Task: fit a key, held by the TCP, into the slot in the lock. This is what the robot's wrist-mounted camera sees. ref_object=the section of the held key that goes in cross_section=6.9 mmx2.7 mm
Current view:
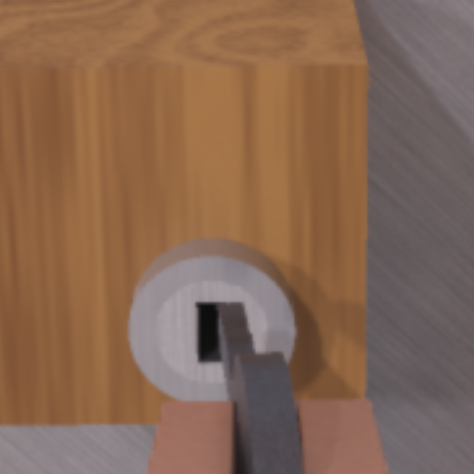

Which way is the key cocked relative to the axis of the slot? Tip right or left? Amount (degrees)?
left, 5 deg

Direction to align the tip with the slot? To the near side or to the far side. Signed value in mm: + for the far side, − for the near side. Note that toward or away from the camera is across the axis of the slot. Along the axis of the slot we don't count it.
6.4

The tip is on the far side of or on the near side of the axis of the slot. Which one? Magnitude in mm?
near side, 6.4 mm

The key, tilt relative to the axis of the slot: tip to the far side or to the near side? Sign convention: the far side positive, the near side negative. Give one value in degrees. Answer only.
3

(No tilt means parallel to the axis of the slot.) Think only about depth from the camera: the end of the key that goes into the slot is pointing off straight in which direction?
Away from the camera

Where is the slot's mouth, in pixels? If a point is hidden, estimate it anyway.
(211, 332)

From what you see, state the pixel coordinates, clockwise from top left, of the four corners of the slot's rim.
(195, 302), (226, 302), (227, 362), (197, 362)

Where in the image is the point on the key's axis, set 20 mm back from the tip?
(247, 400)

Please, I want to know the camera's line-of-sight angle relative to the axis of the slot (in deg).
28 deg

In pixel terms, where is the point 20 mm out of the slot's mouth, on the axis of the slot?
(206, 427)

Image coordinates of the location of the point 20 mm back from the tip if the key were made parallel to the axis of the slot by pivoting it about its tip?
(227, 409)

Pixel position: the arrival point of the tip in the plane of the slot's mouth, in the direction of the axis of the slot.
(231, 282)
